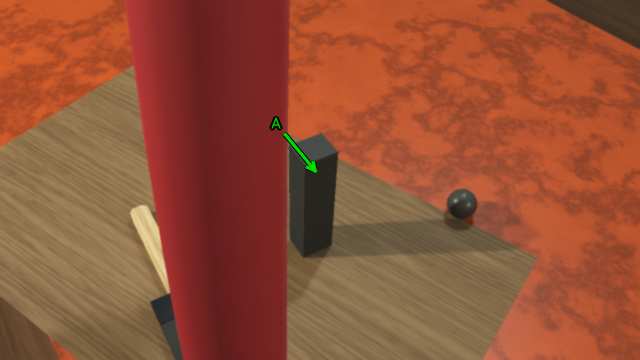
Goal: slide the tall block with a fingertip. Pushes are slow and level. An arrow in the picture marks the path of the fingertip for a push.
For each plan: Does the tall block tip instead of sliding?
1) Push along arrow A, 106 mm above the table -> Yes
